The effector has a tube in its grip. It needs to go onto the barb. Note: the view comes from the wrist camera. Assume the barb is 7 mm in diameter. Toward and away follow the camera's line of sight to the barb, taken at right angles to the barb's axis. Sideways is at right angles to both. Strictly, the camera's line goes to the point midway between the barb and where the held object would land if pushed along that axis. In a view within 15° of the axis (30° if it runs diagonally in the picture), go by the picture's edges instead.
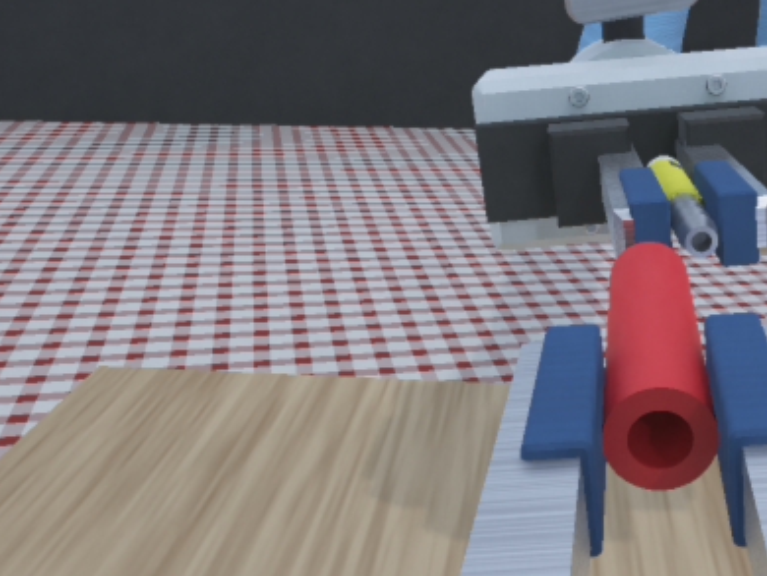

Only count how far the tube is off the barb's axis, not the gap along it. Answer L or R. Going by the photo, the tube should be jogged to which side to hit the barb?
R
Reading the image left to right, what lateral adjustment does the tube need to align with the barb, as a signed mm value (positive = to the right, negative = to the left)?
+10.4 mm
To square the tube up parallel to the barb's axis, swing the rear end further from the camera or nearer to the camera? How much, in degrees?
0°
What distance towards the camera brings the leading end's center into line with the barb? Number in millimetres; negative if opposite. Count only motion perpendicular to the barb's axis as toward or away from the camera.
1.6
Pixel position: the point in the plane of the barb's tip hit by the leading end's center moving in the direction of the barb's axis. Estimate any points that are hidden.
(647, 275)
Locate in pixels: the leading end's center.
(648, 279)
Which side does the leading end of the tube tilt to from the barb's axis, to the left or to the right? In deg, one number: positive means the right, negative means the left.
4
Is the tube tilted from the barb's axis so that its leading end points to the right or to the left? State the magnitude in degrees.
4° right
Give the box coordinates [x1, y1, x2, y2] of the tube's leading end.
[609, 241, 687, 315]
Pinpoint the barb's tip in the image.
(701, 242)
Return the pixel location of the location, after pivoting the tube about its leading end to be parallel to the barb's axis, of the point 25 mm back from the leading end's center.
(665, 331)
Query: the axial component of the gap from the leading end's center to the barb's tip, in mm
1.8
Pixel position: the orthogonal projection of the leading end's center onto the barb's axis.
(703, 244)
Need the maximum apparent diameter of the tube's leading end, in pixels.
78
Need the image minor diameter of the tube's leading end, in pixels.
74
